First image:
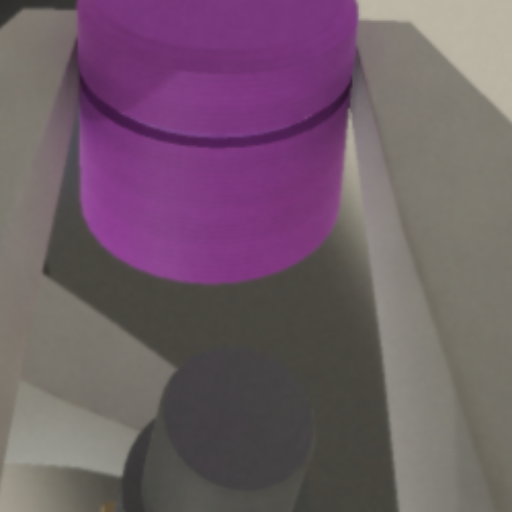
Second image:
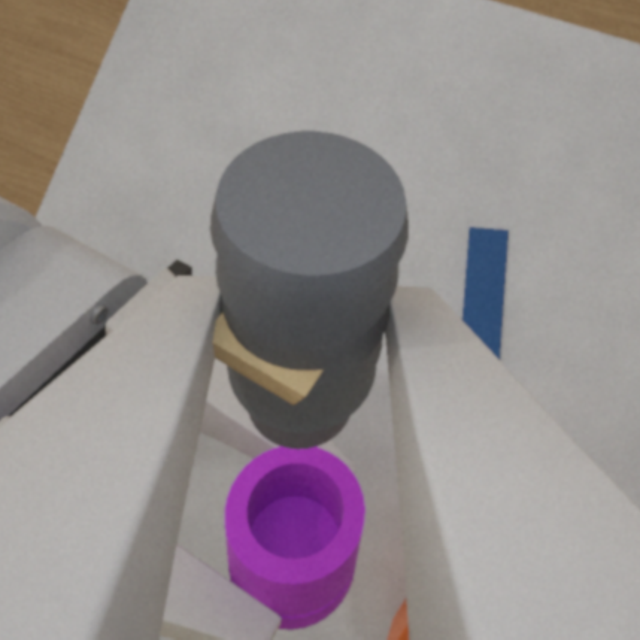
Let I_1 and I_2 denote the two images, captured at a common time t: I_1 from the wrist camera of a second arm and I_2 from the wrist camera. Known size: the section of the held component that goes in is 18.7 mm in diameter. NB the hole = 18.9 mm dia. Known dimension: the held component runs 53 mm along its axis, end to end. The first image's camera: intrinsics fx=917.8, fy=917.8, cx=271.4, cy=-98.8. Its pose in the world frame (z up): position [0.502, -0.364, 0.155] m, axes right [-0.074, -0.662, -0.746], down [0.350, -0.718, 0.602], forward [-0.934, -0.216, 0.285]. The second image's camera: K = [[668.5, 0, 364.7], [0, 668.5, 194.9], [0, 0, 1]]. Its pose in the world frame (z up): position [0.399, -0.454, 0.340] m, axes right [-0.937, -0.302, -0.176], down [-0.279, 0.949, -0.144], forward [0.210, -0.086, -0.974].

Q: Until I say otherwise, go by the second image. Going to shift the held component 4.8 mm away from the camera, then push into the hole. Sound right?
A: No. That move goes the wrong way. Swing the held component's back end 10° away from the camera, pivoting on its tip. Move the held component 4.8 mm toward the camera. Then guide it straight in.
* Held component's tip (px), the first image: (239, 413)
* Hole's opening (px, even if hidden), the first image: (212, 188)
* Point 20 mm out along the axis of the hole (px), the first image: (206, 331)
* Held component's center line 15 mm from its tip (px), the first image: (215, 492)
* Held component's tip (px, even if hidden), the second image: (300, 397)
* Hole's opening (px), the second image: (295, 508)
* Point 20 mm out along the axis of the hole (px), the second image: (298, 453)
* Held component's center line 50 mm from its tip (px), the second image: (311, 214)
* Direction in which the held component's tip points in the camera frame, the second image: [-0.10, 0.66, 0.75]
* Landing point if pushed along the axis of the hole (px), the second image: (296, 484)
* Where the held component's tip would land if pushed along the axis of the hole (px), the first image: (251, 203)

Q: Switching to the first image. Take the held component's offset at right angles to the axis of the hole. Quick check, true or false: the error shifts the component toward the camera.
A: True

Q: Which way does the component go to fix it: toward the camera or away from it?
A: Away from the camera, 2.3 mm.

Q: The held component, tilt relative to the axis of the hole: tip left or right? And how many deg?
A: Right, 9°
